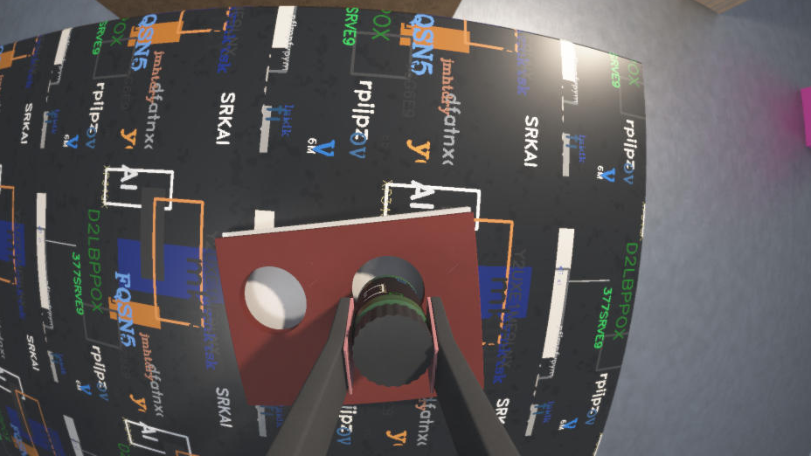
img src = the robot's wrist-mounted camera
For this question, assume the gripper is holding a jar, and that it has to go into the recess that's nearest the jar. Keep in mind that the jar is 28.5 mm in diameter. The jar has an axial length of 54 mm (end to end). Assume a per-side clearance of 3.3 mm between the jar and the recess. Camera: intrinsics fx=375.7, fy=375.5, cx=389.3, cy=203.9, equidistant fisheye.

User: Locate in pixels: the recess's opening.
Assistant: (387, 292)

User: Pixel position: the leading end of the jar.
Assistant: (387, 303)

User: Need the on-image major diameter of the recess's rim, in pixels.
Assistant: 74

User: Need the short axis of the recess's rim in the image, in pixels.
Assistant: 71

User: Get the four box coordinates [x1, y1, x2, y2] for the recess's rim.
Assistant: [350, 255, 424, 327]

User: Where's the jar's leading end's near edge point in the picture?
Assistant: (388, 278)

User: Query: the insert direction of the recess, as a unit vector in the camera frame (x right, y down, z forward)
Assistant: [0.00, -0.03, 1.00]

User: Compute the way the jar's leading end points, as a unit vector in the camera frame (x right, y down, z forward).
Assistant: [-0.04, -0.05, 1.00]

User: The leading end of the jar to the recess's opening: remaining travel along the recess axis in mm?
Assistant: Can't tell exactly when looking along the axis: roughly 0 to 12 mm. A side view would settle it.

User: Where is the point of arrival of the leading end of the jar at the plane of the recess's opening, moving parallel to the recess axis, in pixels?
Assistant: (387, 301)

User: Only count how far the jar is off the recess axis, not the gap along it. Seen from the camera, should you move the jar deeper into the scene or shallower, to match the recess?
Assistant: Shallower

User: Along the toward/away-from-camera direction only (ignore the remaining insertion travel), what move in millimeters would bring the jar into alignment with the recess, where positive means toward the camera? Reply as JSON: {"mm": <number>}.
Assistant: {"mm": 4.6}

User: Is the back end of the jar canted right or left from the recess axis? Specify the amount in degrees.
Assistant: 2° right

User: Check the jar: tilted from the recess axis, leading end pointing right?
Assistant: no

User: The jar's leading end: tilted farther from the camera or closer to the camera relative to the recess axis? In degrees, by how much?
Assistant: 1° closer

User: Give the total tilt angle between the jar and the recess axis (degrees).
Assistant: 2
